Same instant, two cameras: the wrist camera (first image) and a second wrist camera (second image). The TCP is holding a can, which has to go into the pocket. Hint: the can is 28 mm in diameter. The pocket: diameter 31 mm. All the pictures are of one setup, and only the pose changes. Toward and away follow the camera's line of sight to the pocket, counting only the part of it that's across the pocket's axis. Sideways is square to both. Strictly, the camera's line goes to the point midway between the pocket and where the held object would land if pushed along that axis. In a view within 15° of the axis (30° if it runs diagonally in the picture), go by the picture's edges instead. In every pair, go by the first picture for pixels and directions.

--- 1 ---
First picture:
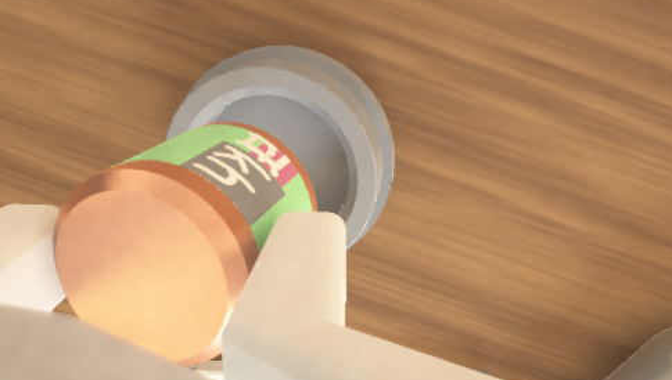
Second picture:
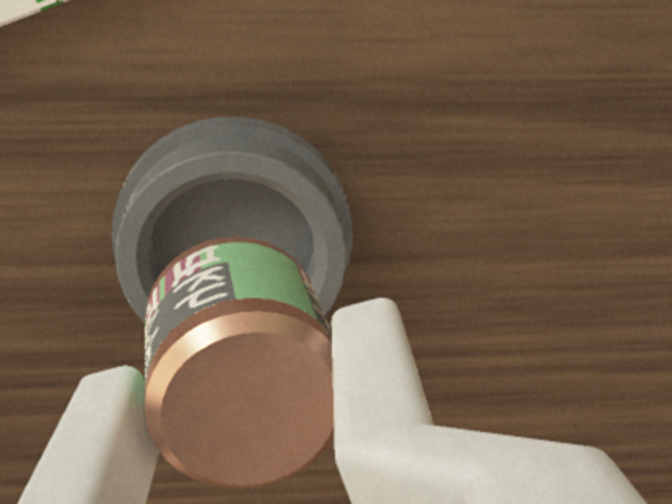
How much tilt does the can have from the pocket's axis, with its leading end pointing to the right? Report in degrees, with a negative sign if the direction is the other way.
6.8

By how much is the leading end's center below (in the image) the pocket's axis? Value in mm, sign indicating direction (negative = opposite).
-1
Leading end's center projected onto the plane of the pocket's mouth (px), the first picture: (268, 171)

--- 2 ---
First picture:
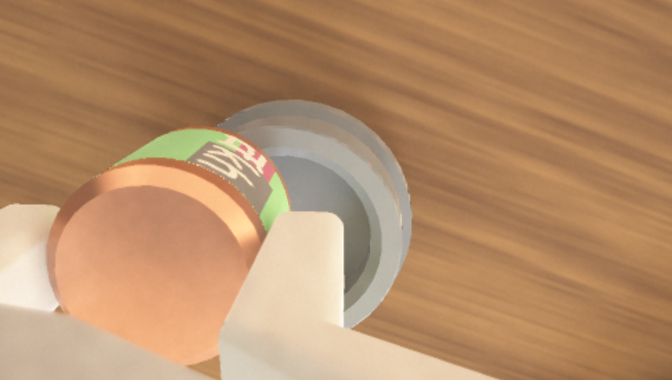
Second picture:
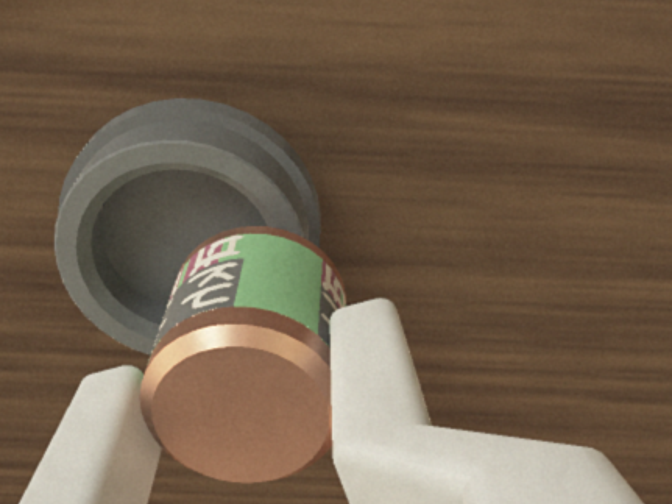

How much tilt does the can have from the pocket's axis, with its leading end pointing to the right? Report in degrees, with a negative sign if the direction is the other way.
-0.6

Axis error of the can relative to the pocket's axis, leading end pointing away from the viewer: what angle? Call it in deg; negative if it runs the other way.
2.1

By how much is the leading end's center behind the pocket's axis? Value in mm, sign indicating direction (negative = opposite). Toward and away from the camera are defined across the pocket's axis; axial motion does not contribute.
-1
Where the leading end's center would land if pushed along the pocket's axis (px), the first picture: (215, 198)

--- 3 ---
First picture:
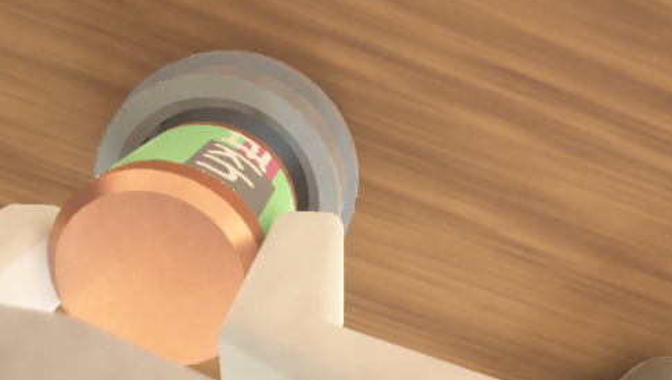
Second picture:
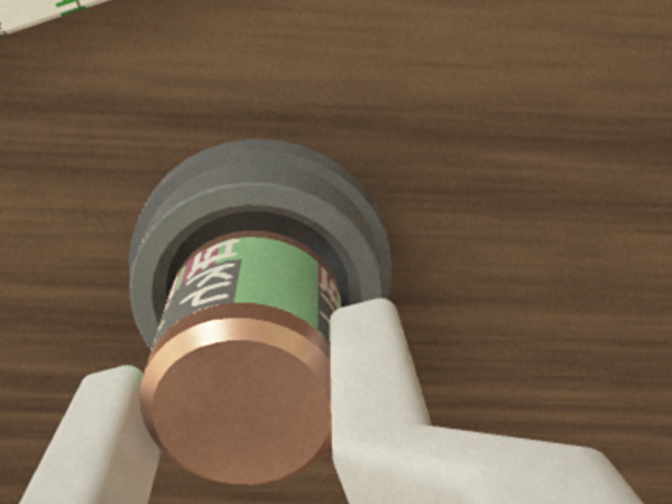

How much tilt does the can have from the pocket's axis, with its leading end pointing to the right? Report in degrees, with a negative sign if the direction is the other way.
0.0

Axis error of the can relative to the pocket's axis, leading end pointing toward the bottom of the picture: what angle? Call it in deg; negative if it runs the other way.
0.0

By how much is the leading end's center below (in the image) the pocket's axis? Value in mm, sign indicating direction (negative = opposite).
0
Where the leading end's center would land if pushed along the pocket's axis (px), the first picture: (216, 199)

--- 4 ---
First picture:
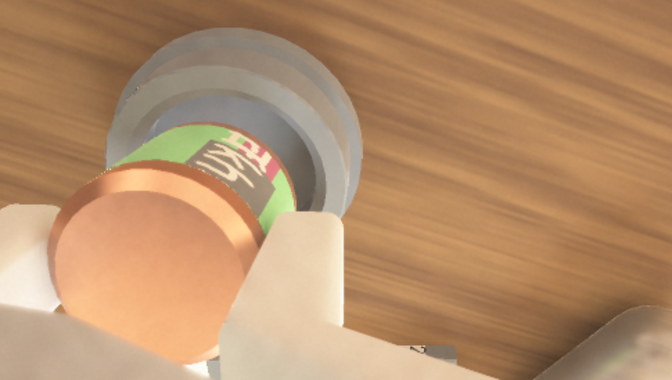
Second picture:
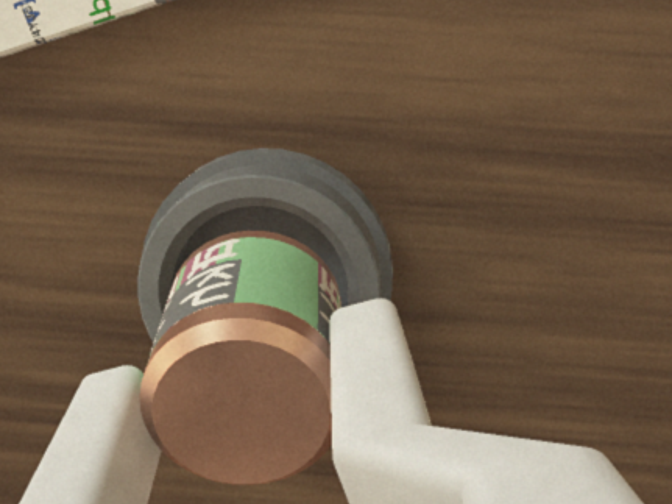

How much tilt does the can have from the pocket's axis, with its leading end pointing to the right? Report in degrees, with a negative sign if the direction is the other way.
6.0

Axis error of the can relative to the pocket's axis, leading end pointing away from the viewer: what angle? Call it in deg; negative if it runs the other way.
9.5

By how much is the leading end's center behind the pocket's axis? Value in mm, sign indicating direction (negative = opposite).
1
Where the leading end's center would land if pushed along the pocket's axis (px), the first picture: (222, 185)

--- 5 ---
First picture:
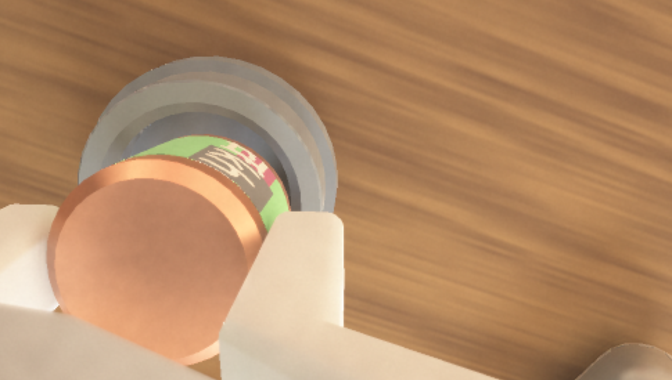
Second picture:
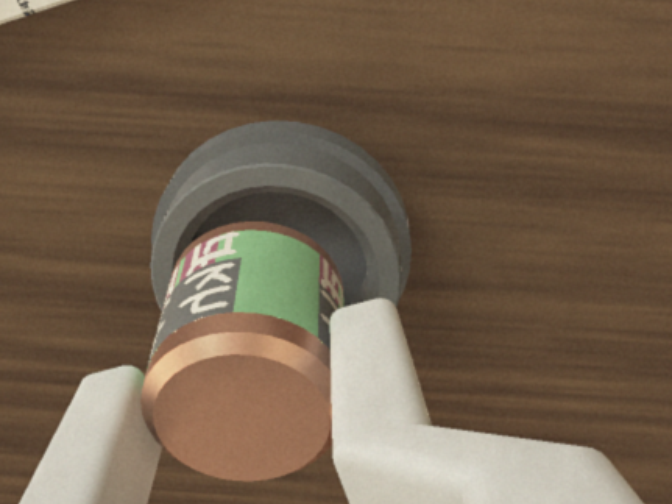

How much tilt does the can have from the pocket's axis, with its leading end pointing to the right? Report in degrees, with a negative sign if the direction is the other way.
0.3

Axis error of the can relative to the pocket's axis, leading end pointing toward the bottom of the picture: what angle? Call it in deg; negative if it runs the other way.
7.0

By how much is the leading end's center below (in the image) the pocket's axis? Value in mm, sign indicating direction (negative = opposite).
1
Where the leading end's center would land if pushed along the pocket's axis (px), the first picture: (214, 208)

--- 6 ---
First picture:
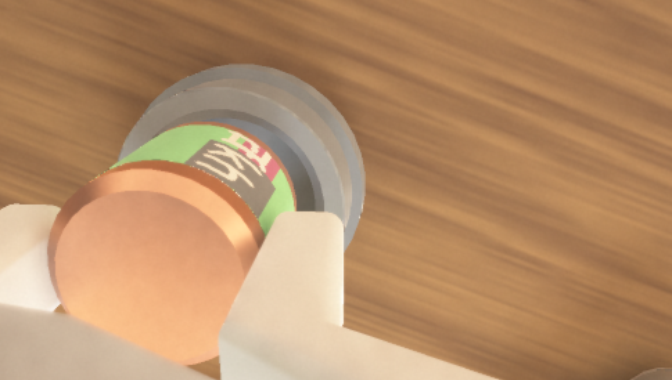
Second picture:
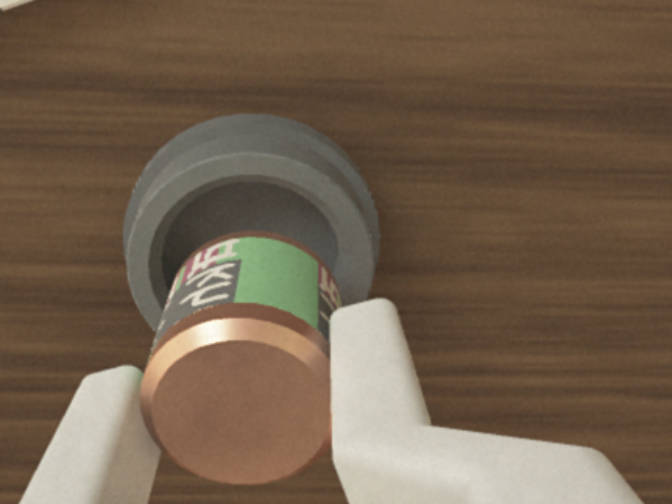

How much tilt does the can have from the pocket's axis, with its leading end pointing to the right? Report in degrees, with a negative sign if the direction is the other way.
-3.0

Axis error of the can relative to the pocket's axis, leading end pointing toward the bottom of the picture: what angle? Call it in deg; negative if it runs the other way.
-0.4

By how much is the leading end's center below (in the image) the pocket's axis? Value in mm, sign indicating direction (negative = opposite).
-3
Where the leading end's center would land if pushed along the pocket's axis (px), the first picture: (226, 189)
